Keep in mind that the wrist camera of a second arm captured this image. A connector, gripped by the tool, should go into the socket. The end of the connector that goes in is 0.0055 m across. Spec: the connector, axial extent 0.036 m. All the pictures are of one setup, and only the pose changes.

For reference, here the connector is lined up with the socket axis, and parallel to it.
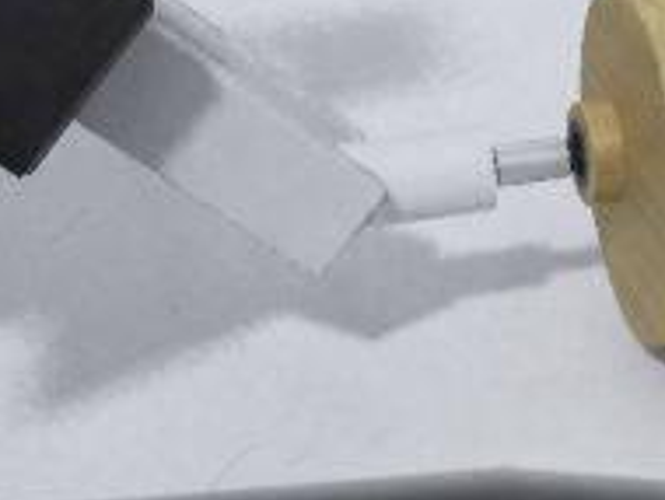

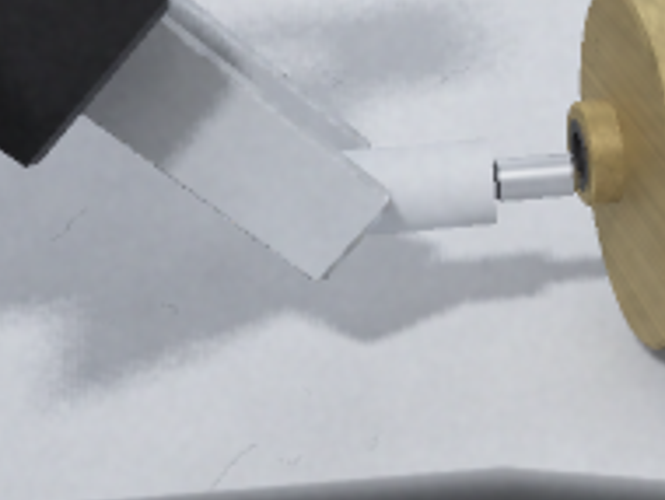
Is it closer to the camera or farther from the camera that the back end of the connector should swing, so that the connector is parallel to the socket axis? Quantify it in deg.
6.0° closer

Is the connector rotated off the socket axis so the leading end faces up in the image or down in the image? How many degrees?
2.9° down

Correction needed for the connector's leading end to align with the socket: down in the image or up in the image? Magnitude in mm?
2.4 mm up

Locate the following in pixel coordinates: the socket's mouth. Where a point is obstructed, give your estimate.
(578, 154)

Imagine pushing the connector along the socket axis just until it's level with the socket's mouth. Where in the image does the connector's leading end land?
(585, 172)

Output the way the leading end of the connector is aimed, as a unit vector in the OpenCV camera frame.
[0.99, -0.10, 0.08]

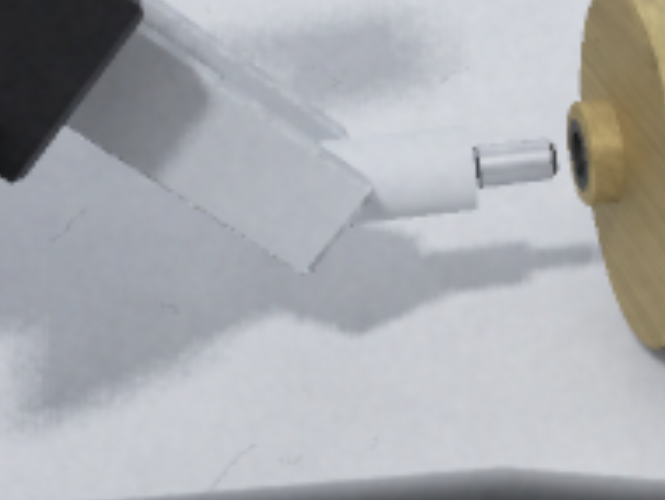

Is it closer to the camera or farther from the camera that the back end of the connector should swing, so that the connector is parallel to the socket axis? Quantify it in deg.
2.8° closer

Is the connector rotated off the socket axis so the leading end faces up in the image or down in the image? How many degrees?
1.5° down

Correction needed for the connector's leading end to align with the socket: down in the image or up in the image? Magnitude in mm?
0.0 mm

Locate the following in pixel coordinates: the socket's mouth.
(578, 154)

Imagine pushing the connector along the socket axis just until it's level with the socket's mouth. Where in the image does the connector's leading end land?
(576, 155)

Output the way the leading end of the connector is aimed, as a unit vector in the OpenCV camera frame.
[0.98, -0.13, 0.13]

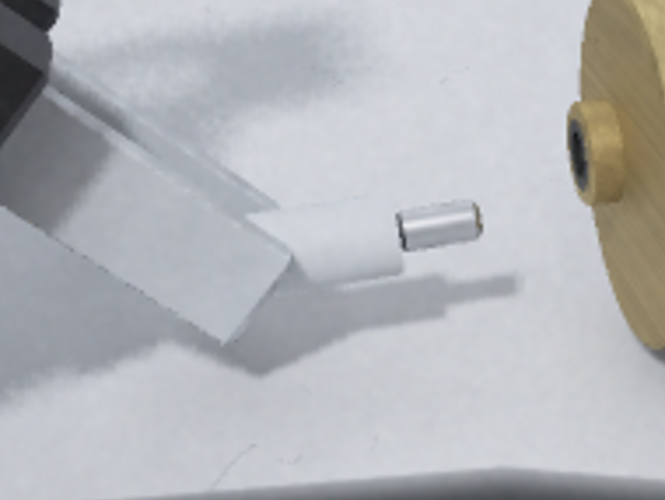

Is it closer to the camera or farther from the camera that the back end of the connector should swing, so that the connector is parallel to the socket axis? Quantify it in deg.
2.8° closer

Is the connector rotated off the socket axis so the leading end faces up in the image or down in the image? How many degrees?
1.4° up

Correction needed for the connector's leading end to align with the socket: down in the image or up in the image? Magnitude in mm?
6.4 mm up

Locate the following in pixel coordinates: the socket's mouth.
(578, 154)

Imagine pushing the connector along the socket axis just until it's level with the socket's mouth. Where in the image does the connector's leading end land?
(580, 203)

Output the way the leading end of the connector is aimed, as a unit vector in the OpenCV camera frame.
[0.98, -0.18, 0.12]

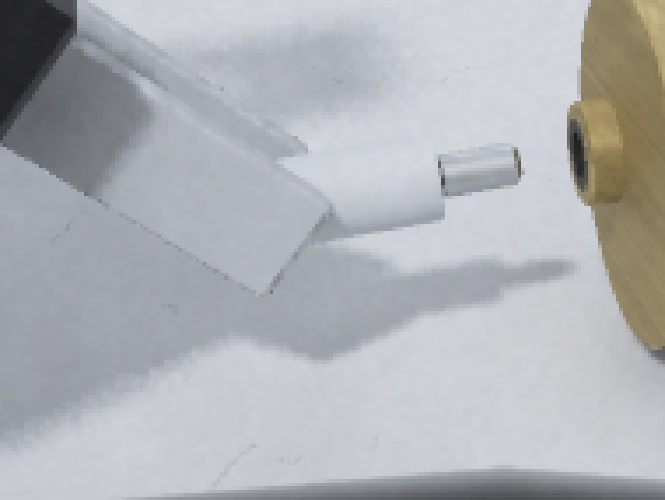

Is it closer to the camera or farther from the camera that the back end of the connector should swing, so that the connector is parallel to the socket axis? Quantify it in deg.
1.1° farther

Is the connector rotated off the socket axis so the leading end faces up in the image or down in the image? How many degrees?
1.8° up

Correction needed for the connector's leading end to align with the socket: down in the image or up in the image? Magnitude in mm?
0.0 mm

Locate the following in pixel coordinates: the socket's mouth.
(578, 154)

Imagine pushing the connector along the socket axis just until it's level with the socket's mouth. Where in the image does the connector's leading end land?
(584, 153)

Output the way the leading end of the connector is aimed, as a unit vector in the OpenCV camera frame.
[0.96, -0.20, 0.19]

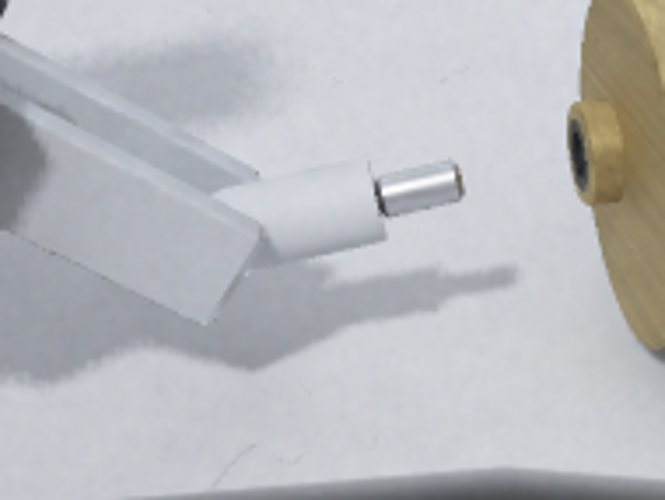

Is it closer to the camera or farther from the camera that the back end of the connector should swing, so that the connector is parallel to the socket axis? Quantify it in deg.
6.3° closer

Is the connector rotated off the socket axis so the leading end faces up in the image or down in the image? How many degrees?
4.8° up

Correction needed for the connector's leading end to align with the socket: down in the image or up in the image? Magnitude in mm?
1.0 mm up

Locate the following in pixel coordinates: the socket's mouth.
(578, 154)

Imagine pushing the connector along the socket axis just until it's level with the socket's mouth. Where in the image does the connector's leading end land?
(582, 162)

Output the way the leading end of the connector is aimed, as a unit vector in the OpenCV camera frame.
[0.97, -0.23, 0.05]

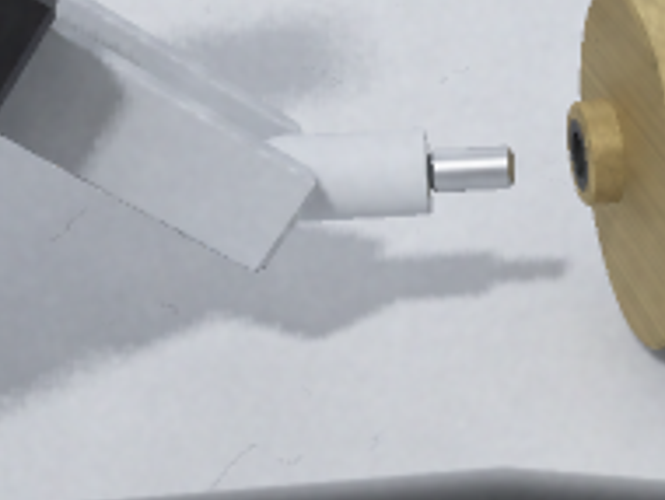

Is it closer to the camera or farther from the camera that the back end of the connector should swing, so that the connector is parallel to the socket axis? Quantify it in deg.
9.7° closer

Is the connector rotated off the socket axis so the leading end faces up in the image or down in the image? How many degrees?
4.8° down

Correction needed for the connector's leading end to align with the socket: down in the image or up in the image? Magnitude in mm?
0.4 mm up

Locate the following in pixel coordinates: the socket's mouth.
(578, 154)

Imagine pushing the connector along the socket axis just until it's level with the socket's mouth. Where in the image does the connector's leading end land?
(584, 157)

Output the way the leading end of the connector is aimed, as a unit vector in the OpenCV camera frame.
[1.00, -0.06, 0.02]

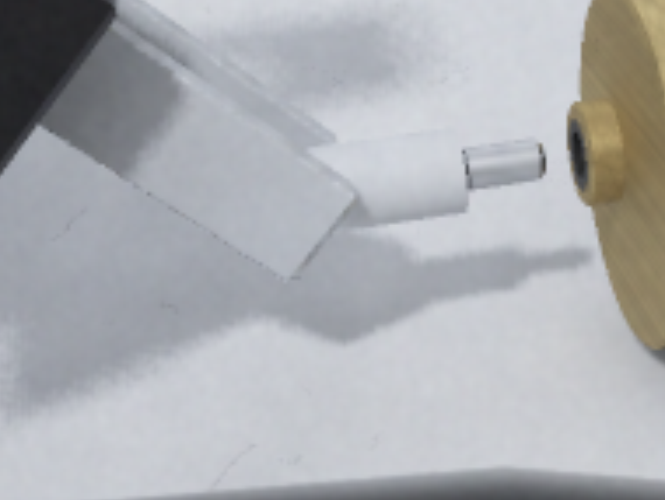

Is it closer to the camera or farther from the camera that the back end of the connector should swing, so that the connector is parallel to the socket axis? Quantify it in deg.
0.1° closer

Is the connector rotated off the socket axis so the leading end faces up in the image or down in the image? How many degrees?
0.3° up

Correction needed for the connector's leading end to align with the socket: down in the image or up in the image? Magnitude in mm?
0.2 mm down

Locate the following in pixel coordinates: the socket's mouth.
(578, 154)

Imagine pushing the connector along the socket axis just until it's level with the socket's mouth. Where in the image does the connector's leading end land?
(578, 153)

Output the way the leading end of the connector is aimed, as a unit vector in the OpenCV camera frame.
[0.97, -0.17, 0.17]
